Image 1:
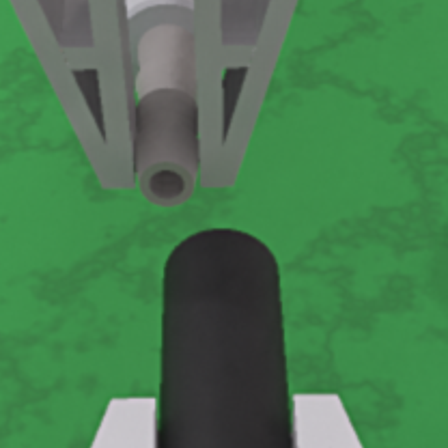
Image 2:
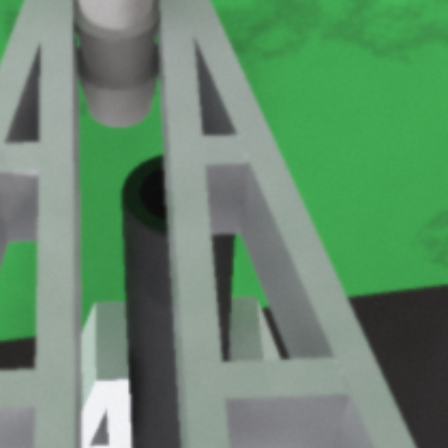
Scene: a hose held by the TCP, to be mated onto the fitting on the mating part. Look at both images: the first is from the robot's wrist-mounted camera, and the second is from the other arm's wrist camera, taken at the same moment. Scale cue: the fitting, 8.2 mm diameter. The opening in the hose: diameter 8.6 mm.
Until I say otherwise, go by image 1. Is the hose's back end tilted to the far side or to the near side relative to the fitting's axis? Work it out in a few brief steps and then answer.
If it were straight, the hose would be seen about 42° from end-on
It's seen about 36° from end-on
Its back end leans 42 - 36 = 6° to the near side, so its leading end points to the far side
Answer: Near side

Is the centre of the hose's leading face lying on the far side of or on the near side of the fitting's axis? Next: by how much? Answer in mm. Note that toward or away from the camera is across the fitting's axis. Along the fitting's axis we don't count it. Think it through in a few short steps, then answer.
Image 1: leading end at (221,275), fitting at (166,184)
Image 2: leading end at (179,192), fitting at (119,102)
Let g be the gap along the axis, d the offset away from image 1's camera, and s the offset to the right in image 1
s ≈ 6.1 mm
In image 1 it looks 9.3 mm out along the axis: 0.62 g + 0.79 d - 0.03 s = 9.3
In image 2 it looks 9.8 mm out along the axis: 0.66 g - 0.75 d - 0.03 s = 9.8
Solving: g = 15.2 mm, d = 0.1 mm
Answer: 0.1 mm to the far side
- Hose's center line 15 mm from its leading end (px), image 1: (223,366)
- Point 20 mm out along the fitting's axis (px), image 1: (164,306)
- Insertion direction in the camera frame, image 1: [-0.03, -0.80, 0.60]
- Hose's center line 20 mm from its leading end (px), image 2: (178,307)
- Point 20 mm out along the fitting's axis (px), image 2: (123,222)
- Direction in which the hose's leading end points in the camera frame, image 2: [-0.02, -0.73, -0.68]
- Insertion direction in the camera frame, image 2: [-0.01, -0.66, -0.75]
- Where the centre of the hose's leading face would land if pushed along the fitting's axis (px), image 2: (181,98)
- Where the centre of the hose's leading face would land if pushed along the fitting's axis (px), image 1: (219,185)

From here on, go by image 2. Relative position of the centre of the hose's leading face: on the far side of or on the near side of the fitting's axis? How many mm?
0.5 mm to the far side
